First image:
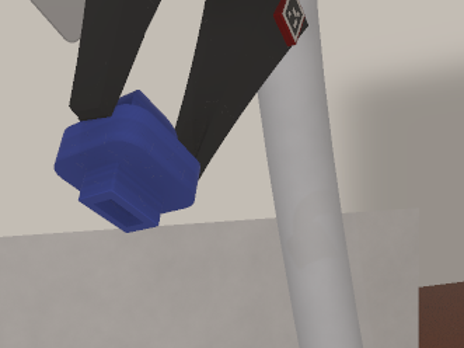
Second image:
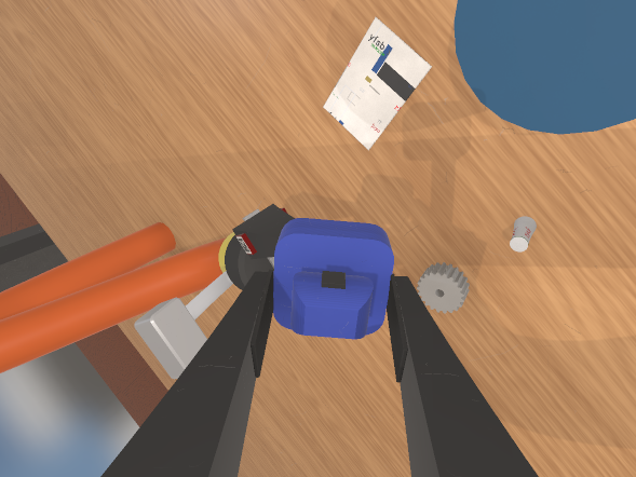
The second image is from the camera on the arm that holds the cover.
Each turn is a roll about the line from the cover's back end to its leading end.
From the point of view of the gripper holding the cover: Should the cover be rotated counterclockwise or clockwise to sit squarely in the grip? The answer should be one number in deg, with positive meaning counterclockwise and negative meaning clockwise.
3.2
